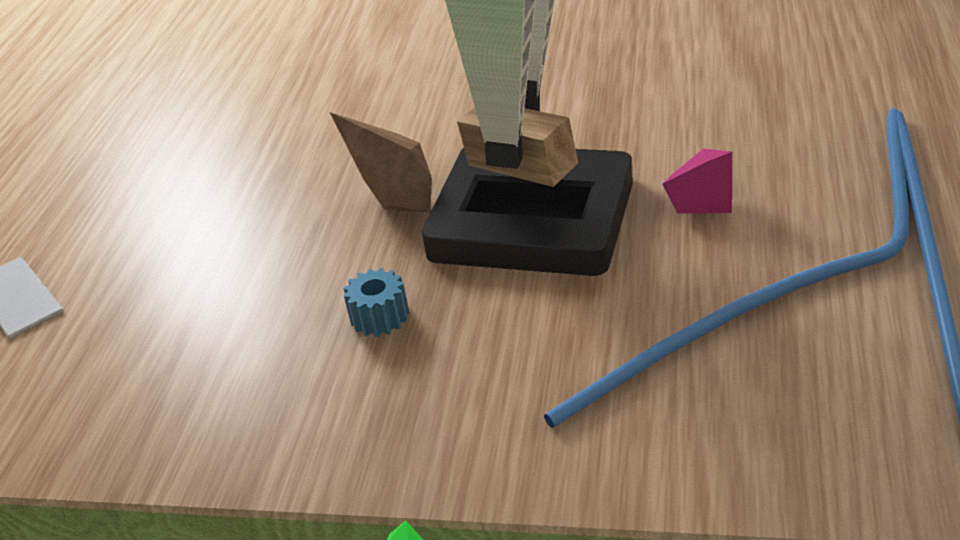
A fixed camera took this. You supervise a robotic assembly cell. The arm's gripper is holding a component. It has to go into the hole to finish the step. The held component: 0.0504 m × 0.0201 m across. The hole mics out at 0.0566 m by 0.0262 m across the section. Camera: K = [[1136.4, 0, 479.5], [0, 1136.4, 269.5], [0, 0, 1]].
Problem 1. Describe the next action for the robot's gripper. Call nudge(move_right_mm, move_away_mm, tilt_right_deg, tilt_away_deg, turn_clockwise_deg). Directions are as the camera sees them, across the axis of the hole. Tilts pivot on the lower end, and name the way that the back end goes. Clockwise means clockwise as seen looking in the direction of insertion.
nudge(0.6, -3.2, 6, -2, -23)

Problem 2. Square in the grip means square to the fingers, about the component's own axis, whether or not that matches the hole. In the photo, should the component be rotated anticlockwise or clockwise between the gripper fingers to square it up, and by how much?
It should be rotated 23° anticlockwise between the fingers.

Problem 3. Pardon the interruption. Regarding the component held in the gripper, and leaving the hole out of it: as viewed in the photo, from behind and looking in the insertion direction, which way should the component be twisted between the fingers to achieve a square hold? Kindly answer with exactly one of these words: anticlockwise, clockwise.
anticlockwise
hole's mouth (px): [527, 196]
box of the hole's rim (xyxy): [463, 177, 591, 216]
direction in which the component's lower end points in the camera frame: [0.22, 0.77, 0.59]
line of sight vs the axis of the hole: 54°
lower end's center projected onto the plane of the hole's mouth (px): [525, 192]
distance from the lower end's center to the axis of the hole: 3.2 mm
